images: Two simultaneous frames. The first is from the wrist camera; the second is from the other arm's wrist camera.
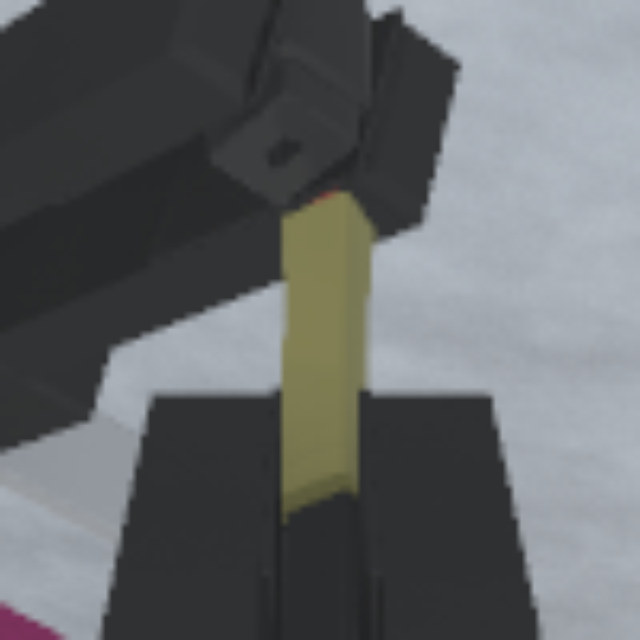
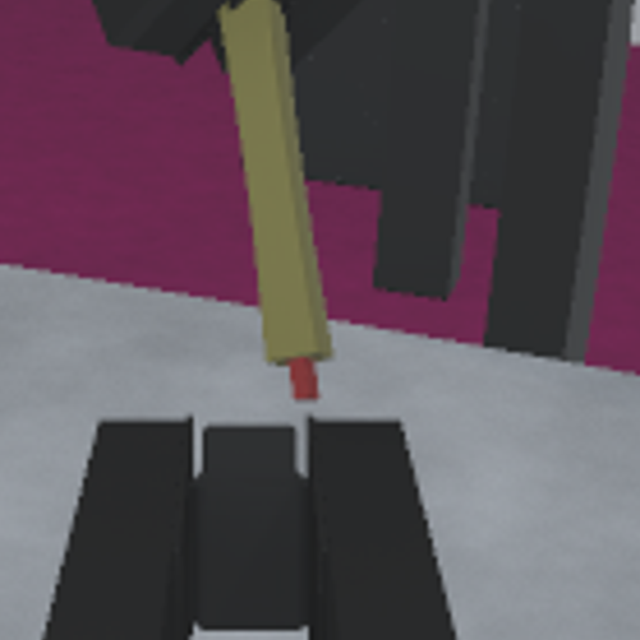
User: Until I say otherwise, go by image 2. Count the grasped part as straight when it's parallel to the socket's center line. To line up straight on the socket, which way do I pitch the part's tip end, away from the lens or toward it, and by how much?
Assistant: Away from the lens, 7°

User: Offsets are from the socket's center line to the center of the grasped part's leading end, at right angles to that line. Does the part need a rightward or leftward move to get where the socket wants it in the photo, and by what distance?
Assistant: Leftward, 7 mm

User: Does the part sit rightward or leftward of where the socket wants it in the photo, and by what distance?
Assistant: Rightward, 7 mm

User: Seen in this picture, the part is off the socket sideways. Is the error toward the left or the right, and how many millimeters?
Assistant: Toward the right, 7 mm

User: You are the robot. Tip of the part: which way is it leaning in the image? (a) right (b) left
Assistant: a
